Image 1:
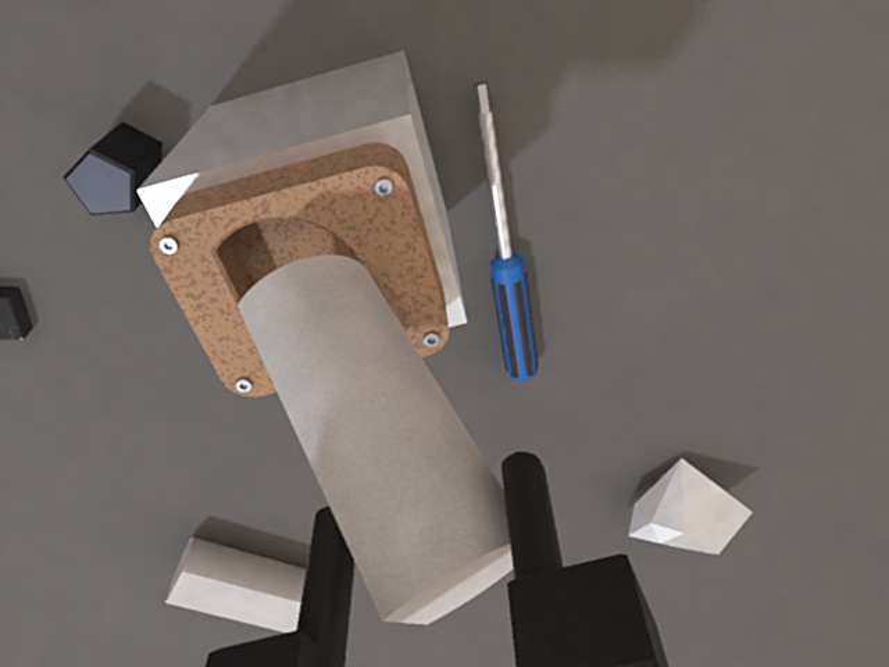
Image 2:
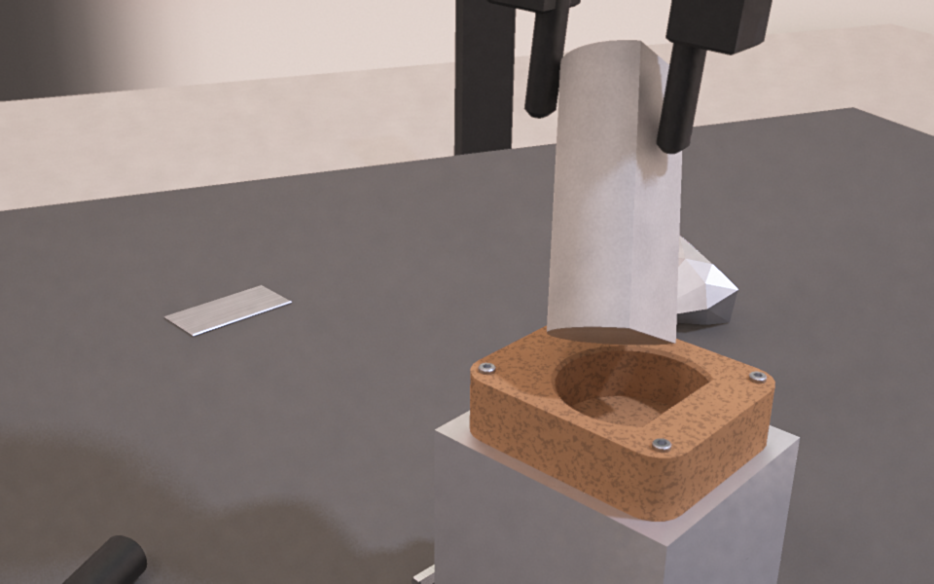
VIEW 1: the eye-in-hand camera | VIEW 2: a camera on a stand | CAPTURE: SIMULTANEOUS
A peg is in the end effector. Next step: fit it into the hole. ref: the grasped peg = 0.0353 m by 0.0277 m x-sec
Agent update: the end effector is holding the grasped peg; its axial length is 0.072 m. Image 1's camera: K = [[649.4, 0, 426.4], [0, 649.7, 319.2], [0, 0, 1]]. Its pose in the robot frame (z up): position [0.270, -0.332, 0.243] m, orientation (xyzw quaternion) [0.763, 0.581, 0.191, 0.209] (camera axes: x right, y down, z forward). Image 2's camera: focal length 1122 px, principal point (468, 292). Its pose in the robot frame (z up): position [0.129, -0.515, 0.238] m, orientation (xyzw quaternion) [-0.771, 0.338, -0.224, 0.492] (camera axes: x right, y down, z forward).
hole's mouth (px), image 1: (287, 293)
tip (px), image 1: (304, 309)
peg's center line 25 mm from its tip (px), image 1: (347, 392)
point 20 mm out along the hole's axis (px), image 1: (275, 337)
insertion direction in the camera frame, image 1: [-0.05, -0.54, 0.84]
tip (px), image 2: (616, 336)
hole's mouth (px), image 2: (634, 383)
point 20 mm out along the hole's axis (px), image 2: (640, 312)
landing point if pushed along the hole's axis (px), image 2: (613, 376)
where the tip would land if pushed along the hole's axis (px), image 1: (309, 285)
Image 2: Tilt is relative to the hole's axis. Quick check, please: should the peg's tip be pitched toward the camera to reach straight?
No
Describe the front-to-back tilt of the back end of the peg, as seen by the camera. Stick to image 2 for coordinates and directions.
Leaning away from the camera
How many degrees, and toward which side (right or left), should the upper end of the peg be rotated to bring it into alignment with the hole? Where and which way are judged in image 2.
2.3° to the right
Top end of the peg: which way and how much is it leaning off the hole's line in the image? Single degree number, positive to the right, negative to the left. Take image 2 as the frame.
-2.3°
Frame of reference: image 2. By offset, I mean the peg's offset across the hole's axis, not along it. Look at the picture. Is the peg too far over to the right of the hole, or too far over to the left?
left
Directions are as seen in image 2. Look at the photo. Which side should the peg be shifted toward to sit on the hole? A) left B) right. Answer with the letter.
B
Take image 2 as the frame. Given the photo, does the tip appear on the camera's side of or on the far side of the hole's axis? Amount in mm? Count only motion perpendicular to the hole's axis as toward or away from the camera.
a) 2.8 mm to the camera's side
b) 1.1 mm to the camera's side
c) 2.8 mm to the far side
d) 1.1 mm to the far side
c
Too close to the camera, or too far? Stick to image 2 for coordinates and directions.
Too far.
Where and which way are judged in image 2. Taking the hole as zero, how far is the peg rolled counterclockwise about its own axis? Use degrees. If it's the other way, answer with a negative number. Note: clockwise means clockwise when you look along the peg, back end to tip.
8.4
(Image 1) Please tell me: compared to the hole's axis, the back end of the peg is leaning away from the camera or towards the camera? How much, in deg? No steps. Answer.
13.6° away
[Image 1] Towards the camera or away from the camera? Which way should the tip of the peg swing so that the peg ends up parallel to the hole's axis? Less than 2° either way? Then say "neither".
away
